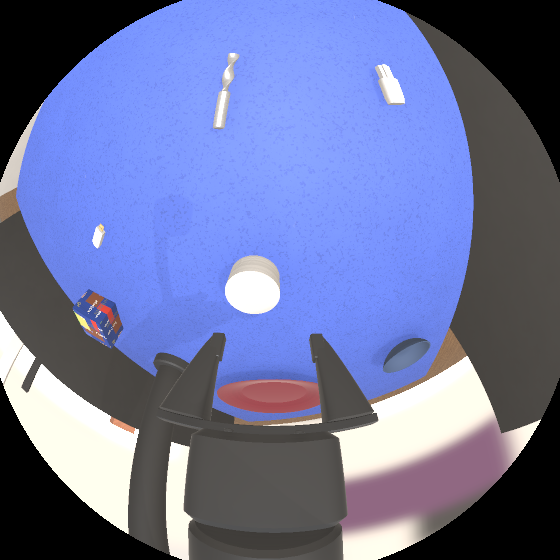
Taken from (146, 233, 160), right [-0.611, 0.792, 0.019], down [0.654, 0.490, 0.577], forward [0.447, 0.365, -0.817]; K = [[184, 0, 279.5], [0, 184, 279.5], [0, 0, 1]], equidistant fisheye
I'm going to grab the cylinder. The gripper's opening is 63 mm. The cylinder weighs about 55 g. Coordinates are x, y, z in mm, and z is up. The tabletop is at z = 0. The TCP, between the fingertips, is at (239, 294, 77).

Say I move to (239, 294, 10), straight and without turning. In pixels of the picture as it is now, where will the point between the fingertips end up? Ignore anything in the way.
(269, 283)

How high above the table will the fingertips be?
10 mm

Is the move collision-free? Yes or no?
No

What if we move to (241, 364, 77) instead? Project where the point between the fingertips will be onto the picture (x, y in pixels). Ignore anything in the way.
(327, 363)

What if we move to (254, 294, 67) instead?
(256, 336)

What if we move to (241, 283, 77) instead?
(253, 333)

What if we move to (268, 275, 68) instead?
(228, 336)
